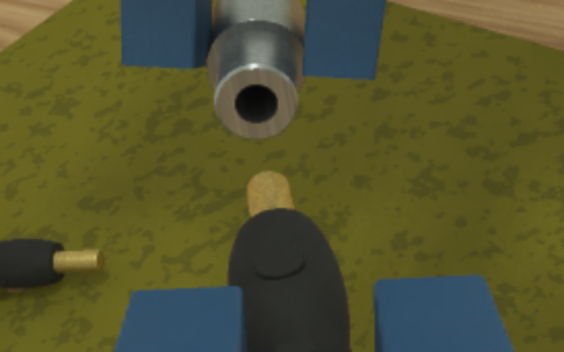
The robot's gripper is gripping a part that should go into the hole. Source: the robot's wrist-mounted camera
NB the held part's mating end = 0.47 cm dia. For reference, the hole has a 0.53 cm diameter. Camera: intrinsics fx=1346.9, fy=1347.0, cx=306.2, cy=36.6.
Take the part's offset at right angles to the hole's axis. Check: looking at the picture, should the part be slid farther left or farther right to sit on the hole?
Farther left
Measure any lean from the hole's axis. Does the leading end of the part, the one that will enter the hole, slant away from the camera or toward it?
toward
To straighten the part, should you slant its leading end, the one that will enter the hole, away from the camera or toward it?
away
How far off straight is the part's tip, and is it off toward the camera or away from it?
3°, toward the camera
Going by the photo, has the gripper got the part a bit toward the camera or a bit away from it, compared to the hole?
A bit toward the camera, 4 mm.
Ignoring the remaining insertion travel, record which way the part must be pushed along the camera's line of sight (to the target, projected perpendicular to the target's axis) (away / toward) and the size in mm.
Away, 4 mm
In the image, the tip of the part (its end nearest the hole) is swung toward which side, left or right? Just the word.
left
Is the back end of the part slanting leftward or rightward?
It slants rightward.
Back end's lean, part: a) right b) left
a
